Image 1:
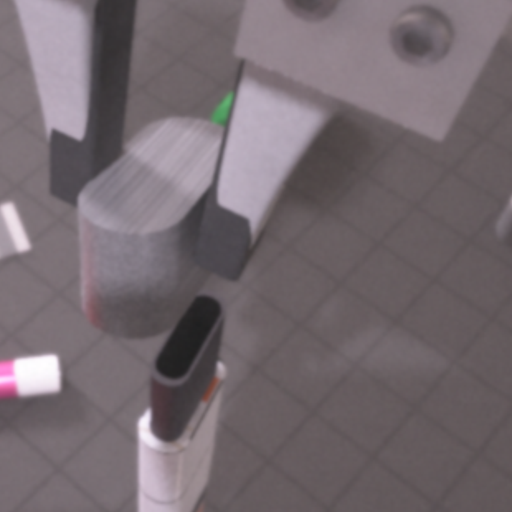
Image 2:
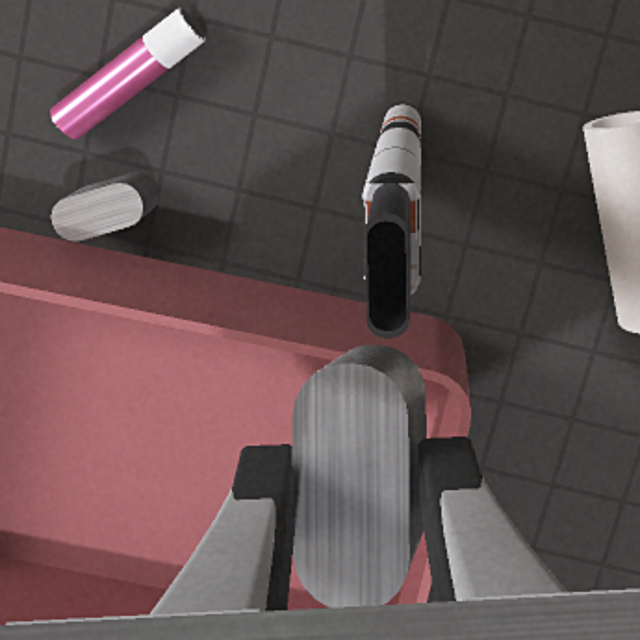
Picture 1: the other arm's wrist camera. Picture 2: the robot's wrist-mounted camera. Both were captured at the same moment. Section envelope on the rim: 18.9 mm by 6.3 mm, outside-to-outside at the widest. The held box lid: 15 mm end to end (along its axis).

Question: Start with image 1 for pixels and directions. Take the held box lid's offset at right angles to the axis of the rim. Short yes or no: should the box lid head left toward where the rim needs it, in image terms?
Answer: No

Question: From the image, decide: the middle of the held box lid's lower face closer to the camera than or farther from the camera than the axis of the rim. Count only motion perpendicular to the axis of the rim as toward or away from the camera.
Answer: closer

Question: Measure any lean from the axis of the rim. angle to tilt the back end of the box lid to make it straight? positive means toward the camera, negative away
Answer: +16°

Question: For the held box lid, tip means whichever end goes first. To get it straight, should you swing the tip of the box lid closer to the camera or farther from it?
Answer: farther

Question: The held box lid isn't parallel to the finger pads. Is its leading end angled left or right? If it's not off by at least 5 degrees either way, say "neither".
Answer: right

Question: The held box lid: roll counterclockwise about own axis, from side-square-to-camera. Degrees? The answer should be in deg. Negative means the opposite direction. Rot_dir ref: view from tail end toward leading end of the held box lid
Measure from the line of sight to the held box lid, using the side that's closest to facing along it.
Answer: -25

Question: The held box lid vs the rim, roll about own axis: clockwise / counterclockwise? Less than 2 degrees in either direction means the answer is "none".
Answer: none

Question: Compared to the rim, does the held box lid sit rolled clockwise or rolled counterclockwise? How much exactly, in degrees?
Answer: 1 degree counterclockwise
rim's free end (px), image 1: (189,336)
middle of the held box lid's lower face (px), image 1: (157,275)
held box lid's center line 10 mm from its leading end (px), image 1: (159,207)
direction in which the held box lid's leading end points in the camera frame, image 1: [0.00, 0.73, 0.69]
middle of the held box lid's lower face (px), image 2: (376,450)
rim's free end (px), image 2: (387,276)
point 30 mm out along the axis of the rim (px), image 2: (377,357)
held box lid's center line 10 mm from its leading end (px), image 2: (359,473)
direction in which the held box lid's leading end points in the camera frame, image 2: [0.14, 0.04, 0.99]
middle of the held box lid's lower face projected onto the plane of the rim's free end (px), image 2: (386,349)
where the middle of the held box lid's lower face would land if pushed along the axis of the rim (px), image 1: (154,391)
